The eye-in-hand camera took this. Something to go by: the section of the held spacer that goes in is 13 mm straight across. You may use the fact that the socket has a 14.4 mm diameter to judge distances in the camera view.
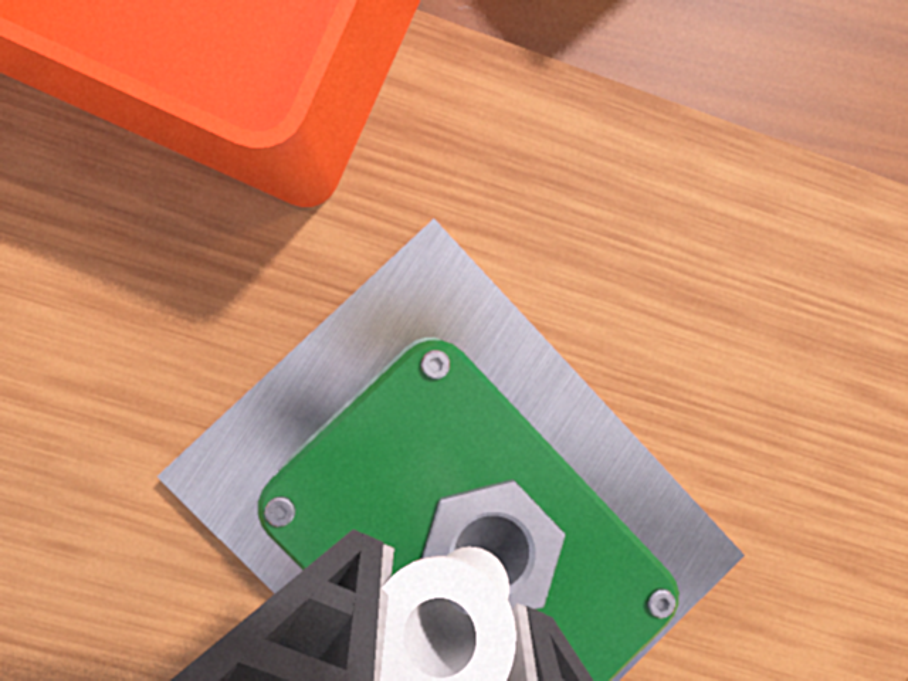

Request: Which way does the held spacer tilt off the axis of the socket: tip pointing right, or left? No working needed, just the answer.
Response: right
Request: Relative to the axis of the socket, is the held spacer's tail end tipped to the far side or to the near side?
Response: near side
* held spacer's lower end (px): (470, 587)
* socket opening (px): (492, 555)
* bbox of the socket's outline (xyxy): [454, 517, 530, 592]
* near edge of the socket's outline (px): (481, 519)
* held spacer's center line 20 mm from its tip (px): (455, 611)
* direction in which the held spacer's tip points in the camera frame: [0.13, 0.22, 0.97]
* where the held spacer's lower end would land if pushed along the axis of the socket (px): (464, 563)
